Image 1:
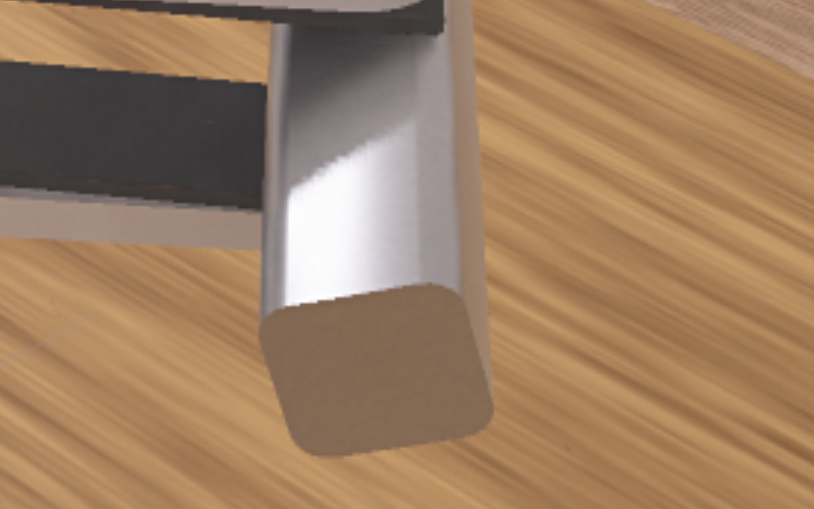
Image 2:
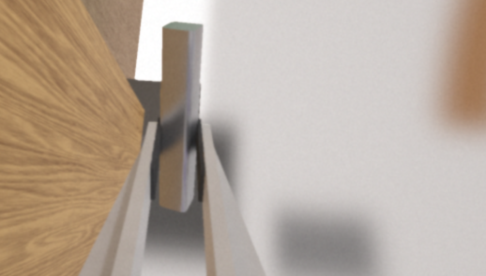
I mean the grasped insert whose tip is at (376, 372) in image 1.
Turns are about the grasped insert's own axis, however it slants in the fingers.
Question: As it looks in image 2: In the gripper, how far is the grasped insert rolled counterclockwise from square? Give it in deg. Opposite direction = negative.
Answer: -20
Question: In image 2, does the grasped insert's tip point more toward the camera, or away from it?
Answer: away
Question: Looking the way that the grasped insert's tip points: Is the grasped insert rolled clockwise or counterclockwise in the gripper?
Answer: clockwise
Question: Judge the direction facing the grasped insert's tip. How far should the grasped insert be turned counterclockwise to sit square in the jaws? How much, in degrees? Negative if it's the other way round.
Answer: -20
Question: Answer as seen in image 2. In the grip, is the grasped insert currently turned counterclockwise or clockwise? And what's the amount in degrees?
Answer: clockwise, 20°
